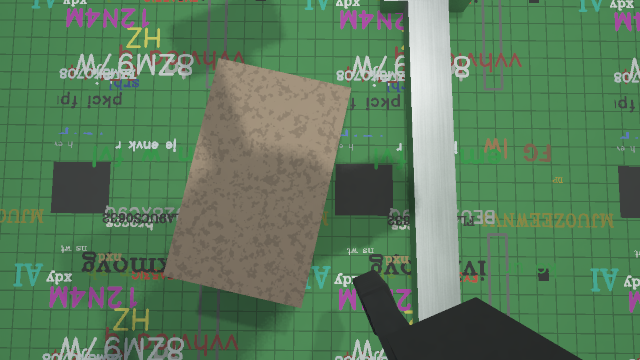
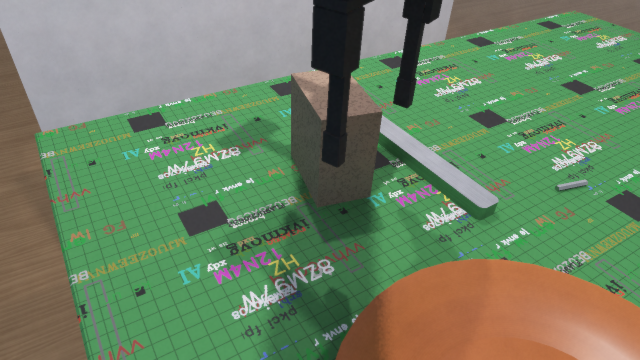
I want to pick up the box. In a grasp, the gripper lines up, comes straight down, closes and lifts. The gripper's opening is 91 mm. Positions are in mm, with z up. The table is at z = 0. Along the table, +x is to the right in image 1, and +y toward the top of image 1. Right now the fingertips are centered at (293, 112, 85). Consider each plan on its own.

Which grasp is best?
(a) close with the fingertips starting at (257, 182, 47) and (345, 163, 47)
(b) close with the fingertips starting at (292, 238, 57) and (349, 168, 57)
(a)

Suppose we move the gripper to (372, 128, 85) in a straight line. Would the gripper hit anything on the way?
No.

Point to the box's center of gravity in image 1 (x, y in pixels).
(274, 186)

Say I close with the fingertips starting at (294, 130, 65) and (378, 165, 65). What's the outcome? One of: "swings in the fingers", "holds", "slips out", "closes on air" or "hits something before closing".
hits something before closing

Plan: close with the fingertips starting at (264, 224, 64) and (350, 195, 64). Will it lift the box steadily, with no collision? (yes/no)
yes

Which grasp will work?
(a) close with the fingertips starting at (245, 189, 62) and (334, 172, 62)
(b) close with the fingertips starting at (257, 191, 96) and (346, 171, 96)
(a)

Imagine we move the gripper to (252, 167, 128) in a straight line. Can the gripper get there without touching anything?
Yes.

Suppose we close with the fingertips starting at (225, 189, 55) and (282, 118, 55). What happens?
It slips out as the fingers close.

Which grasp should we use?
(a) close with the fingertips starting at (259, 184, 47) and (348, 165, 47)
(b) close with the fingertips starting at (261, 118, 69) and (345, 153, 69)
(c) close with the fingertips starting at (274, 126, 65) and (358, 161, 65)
(a)

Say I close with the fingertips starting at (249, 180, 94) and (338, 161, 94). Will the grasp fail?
Yes

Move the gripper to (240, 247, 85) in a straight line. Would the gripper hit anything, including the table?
Yes.
